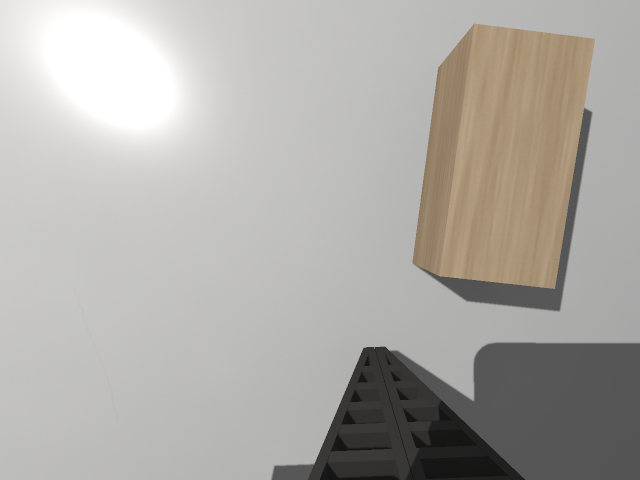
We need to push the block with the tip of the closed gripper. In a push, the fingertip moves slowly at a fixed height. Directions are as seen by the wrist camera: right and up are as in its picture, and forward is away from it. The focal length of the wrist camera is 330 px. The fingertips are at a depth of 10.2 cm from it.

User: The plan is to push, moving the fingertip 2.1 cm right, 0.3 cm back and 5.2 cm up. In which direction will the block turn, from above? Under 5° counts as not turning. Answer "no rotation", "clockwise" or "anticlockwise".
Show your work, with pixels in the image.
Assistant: The push goes from (373, 363) to (446, 194).
In the image, it goes mostly up.
The center of mass is at (490, 167). Projected to the push's height, it's at (480, 170).
The push's line passes left of the center of mass.
Pushing up, left of the center of mass, turns it clockwise.
Answer: clockwise
